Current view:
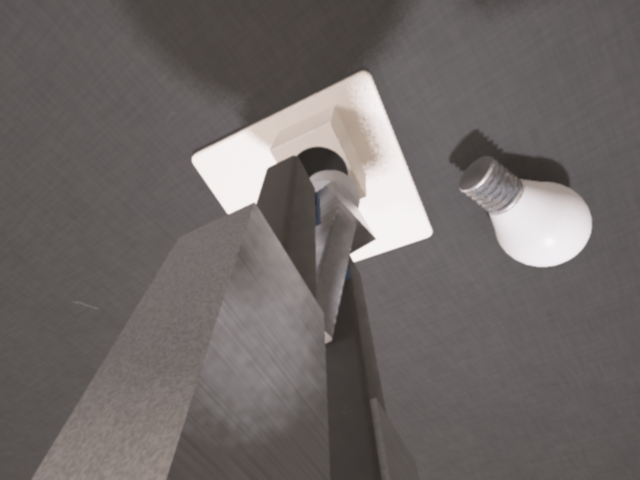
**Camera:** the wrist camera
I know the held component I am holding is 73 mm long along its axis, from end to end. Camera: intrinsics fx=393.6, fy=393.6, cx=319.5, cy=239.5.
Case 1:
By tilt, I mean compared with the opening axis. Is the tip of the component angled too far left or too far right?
Too far right

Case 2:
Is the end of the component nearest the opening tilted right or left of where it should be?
right

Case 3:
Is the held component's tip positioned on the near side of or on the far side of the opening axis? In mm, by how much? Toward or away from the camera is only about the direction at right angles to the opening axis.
4.2 mm to the far side

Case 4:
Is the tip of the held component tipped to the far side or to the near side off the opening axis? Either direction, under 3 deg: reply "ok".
Near side

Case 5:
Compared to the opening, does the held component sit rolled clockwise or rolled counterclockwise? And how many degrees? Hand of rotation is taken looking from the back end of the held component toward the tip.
16 deg counterclockwise

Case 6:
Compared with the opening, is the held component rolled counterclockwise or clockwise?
Counterclockwise
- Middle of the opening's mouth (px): (318, 174)
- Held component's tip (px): (333, 188)
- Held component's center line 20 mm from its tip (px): (324, 218)
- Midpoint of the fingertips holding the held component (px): (317, 226)
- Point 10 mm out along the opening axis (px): (316, 186)
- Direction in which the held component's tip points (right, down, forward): [0.19, -0.60, 0.78]
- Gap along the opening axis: 1.1 mm
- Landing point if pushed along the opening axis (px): (334, 187)
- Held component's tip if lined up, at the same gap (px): (318, 175)
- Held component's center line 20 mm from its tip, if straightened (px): (330, 215)
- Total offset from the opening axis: 7.7 mm
